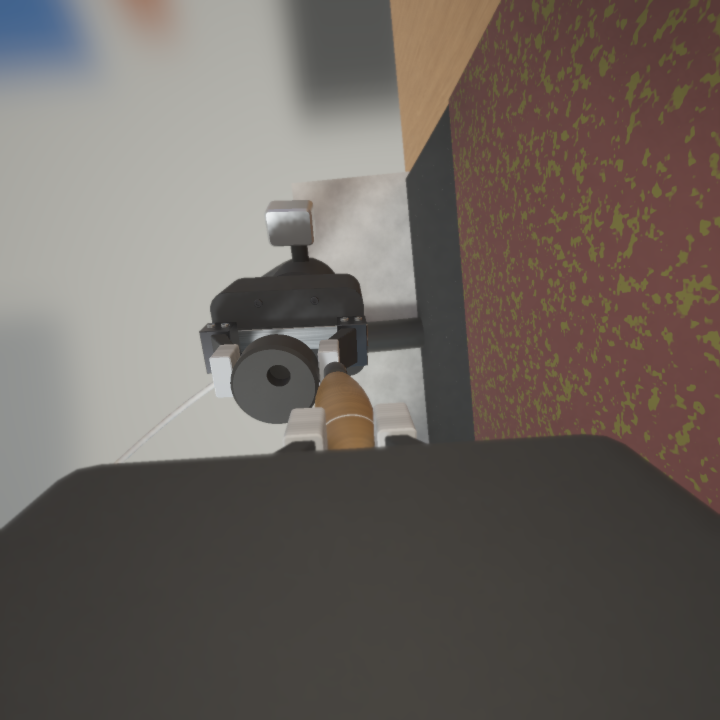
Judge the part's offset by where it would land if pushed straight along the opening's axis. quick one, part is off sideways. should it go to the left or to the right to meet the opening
to the left

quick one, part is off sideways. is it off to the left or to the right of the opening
to the right

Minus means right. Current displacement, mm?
-25 mm

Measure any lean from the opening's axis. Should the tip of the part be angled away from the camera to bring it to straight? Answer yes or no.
no

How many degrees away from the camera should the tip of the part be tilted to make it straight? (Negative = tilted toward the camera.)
-7°

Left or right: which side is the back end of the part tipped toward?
Right

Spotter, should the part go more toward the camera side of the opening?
No

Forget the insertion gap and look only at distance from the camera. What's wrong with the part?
Too close to the camera.

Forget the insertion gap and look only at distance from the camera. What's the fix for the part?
Move it away from the camera.
